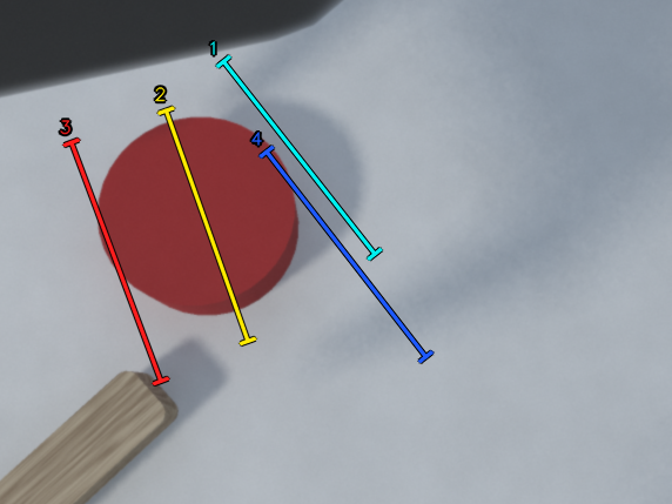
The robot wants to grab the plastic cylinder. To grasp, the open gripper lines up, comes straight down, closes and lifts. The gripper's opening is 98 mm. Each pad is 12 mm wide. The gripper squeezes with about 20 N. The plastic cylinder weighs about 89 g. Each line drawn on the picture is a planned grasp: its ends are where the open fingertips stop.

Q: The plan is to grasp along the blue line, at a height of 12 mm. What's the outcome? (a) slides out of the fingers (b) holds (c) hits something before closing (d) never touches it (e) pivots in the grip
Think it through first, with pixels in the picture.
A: Open fingertips: (266, 151) and (425, 356)
Way in: a finger hits the plastic cylinder at (247, 141).
Answer: c
